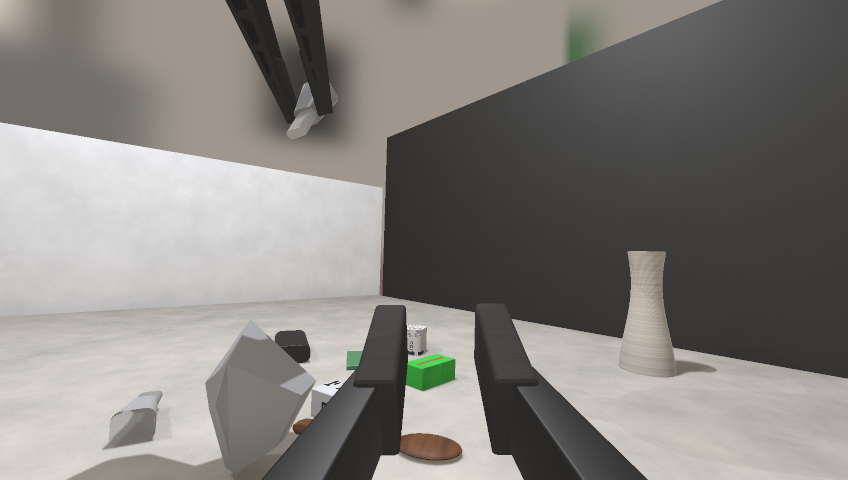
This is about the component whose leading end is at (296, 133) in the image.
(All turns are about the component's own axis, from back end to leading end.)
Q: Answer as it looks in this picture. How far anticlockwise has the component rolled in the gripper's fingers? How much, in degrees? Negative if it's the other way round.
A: 5
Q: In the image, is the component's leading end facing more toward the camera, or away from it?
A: Toward
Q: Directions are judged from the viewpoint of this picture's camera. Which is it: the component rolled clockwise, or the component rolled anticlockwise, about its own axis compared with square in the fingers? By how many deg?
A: Anticlockwise, 5°
